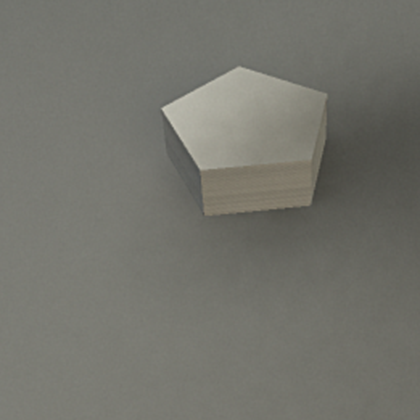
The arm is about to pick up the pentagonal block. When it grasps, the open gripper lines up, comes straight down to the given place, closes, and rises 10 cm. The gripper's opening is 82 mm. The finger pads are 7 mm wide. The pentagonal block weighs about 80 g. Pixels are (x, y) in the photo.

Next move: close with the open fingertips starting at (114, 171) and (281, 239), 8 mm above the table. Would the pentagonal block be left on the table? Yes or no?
Yes
